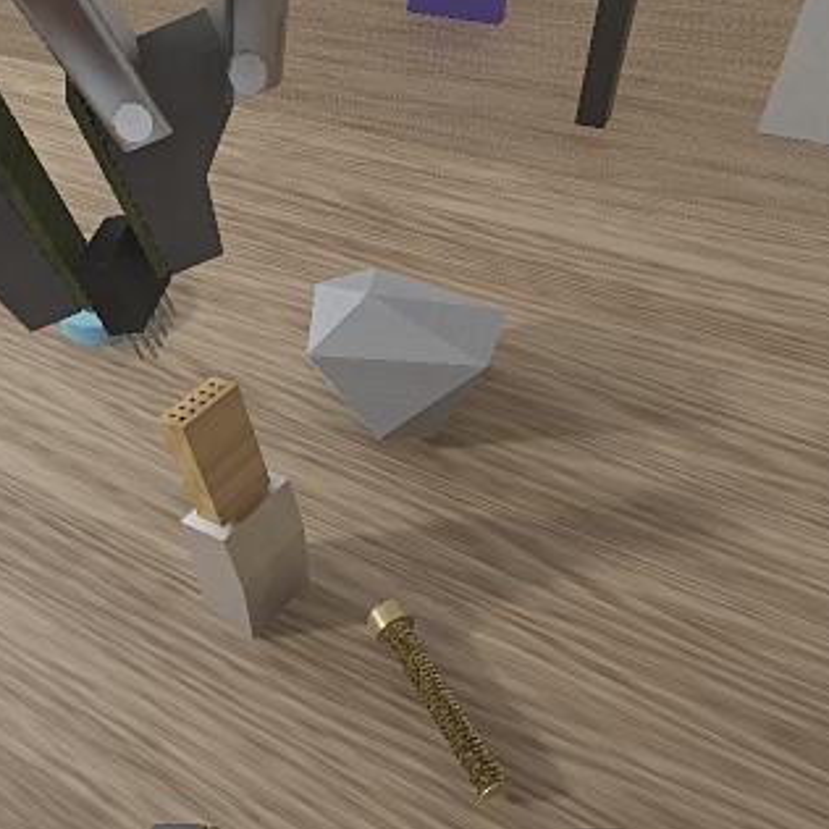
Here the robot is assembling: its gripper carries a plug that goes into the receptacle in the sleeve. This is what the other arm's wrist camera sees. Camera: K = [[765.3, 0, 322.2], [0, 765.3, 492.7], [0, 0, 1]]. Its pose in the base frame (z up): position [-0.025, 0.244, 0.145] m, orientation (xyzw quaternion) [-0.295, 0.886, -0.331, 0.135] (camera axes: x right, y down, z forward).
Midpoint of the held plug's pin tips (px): (159, 336)
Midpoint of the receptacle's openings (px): (197, 401)
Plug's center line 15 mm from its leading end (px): (114, 257)
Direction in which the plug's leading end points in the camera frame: [0.29, 0.63, 0.72]
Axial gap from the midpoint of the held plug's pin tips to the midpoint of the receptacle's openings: 16 mm
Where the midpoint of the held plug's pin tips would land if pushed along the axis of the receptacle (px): (190, 415)
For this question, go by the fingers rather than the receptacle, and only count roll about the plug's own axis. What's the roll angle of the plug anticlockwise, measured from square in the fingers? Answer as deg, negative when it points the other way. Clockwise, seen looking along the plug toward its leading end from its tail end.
-25
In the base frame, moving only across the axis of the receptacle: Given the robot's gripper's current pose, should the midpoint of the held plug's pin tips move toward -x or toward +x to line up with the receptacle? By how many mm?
+x, 2 mm
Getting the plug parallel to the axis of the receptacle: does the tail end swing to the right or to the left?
Right
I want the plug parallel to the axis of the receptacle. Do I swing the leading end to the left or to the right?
Left
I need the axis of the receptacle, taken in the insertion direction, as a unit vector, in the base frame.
[-0.21, 0.00, -0.98]
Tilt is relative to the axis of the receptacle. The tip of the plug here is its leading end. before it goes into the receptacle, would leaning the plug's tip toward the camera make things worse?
no
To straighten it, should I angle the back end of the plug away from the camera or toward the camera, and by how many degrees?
Away from the camera, 6 degrees
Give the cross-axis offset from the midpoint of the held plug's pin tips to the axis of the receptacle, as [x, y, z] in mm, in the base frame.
[2.0, -3.8, -0.4]
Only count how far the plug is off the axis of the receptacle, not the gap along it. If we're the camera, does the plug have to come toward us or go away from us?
away from us
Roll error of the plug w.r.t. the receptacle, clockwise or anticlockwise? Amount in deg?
Anticlockwise, 25°
